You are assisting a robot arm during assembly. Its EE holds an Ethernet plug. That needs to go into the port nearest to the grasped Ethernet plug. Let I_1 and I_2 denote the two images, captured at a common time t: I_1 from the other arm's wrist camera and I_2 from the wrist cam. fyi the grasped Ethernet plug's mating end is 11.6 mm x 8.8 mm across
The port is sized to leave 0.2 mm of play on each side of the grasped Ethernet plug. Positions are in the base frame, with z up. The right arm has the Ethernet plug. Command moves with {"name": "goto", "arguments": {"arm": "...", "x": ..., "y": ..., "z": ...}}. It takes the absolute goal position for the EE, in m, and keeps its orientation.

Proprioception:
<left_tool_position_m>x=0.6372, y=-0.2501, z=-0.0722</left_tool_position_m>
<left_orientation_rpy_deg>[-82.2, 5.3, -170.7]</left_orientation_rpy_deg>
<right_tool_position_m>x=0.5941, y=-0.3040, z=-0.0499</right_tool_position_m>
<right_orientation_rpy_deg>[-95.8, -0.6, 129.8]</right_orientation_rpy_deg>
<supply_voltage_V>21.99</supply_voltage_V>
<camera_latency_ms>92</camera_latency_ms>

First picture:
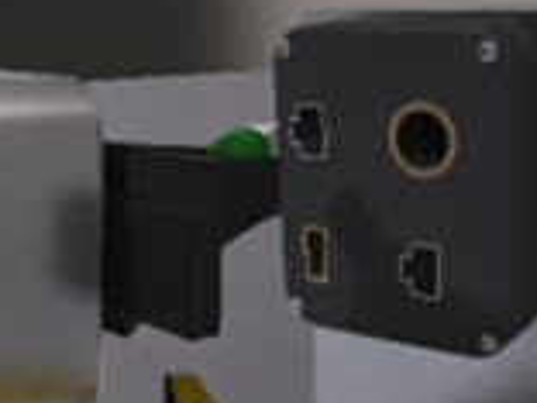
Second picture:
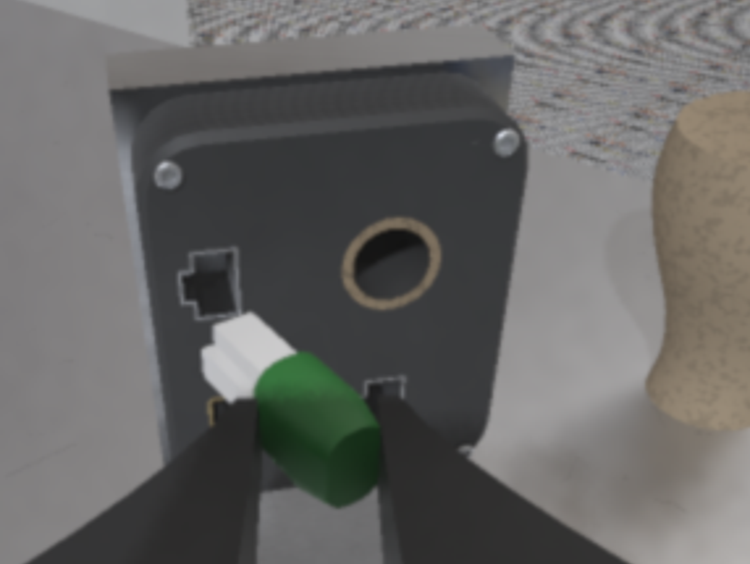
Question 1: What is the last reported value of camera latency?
92 ms
